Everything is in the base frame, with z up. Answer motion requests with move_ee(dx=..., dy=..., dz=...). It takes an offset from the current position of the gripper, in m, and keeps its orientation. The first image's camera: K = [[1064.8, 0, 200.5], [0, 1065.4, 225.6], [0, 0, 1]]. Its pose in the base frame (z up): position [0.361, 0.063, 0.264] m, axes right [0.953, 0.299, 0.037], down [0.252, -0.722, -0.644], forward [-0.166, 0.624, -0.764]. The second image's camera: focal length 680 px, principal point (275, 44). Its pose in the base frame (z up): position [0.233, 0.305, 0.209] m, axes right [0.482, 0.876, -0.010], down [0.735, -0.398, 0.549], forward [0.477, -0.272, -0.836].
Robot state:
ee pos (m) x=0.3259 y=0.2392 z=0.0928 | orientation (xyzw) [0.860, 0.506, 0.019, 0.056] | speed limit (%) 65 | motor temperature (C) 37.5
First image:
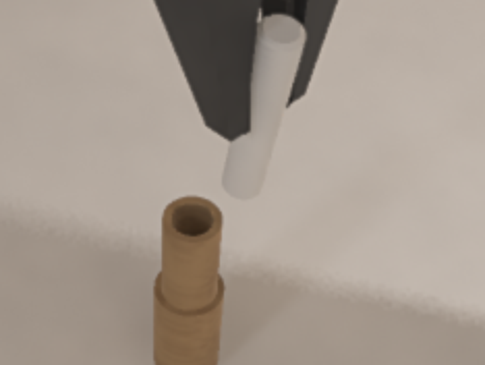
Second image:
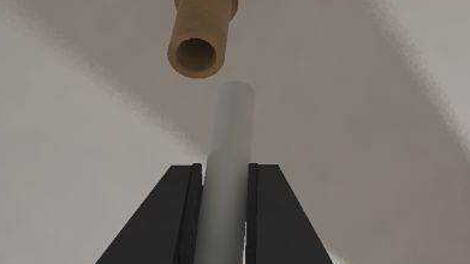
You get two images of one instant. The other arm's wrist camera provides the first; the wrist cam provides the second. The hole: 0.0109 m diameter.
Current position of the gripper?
x=0.3259 y=0.2392 z=0.0928

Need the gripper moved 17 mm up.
move_ee(dx=0.0000, dy=0.0000, dz=0.0170)

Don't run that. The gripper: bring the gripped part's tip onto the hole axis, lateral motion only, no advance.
move_ee(dx=-0.0104, dy=-0.0074, dz=0.0000)
